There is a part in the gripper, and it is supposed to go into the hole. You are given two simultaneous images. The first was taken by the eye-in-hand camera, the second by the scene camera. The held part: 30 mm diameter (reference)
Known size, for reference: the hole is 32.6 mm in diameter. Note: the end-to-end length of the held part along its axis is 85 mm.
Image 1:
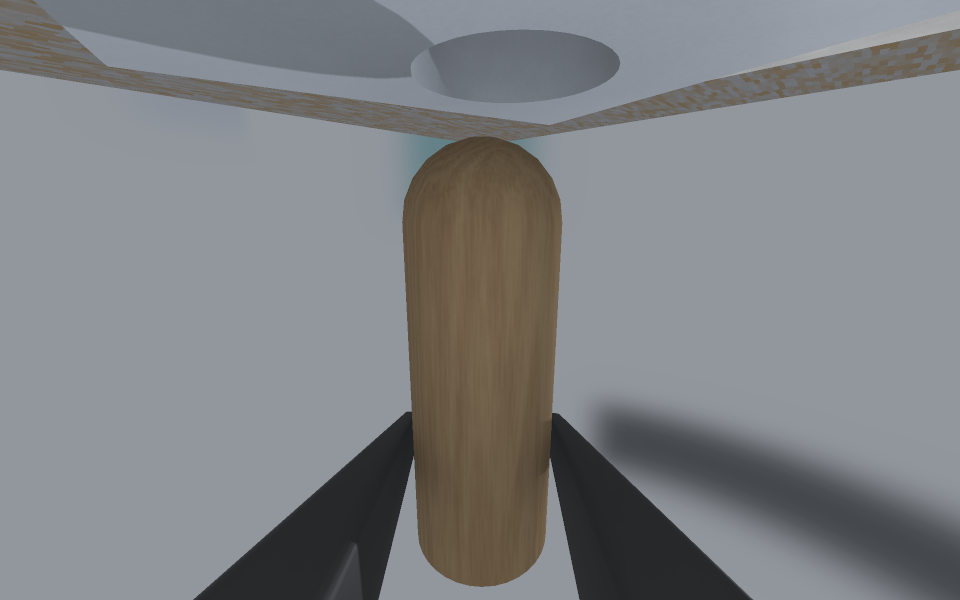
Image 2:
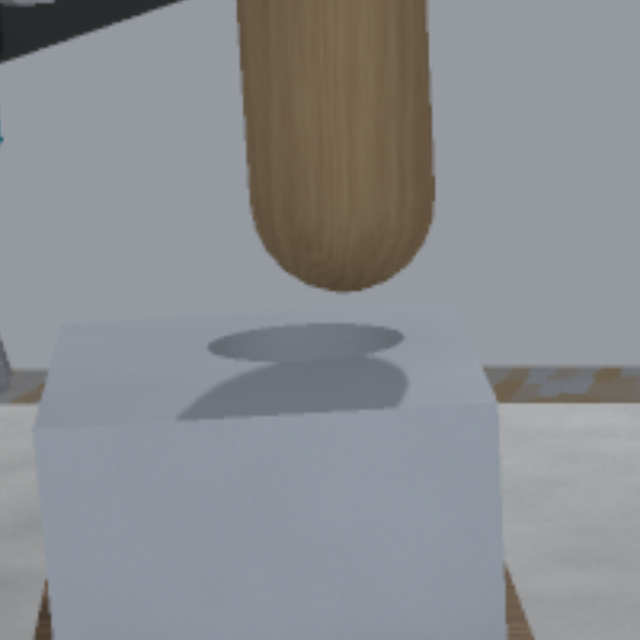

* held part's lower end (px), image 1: [482, 139]
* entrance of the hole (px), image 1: [512, 75]
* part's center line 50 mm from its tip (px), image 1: [481, 389]
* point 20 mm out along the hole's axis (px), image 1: [510, 204]
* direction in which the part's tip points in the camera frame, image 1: [0.00, -0.97, -0.25]
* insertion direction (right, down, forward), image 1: [0.00, -0.97, -0.25]
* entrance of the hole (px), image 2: [306, 342]
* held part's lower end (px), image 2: [347, 288]
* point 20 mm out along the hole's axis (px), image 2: [298, 219]
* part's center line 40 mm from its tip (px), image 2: [333, 35]
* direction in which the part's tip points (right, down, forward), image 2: [0.04, 0.93, 0.35]
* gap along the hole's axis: 9 mm
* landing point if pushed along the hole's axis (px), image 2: [350, 341]
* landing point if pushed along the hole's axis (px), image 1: [482, 86]
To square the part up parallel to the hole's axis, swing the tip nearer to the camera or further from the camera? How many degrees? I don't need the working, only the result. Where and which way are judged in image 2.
0.0 degrees
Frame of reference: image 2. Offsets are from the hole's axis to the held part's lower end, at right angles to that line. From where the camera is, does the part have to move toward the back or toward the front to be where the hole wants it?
back
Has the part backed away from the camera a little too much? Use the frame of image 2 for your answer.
No
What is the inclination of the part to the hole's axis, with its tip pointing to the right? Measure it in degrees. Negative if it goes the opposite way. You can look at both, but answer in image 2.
0.0
